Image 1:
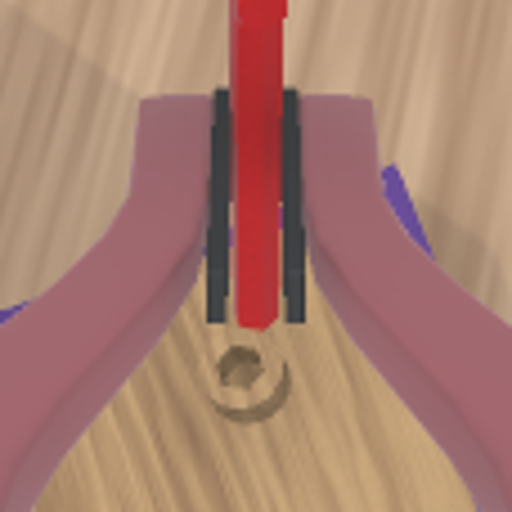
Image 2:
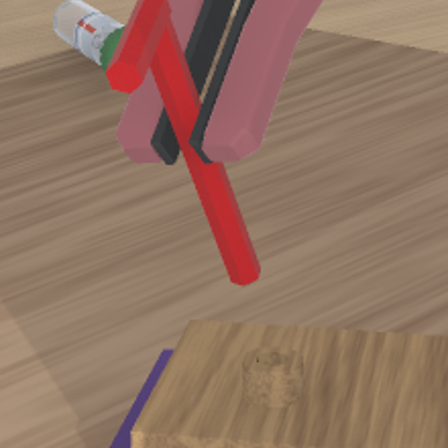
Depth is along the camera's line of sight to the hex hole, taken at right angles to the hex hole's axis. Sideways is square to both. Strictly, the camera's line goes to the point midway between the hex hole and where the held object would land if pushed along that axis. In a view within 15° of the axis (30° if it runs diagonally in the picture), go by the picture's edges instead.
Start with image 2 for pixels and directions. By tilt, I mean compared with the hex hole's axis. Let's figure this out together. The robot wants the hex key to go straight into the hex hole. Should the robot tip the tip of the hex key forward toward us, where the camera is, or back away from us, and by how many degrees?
Forward toward us, 14 degrees.
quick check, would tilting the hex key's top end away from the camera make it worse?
no
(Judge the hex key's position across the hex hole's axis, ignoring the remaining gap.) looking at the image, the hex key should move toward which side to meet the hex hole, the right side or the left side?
the right side
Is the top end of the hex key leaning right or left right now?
Left
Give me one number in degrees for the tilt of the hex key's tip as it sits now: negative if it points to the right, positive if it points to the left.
-17°
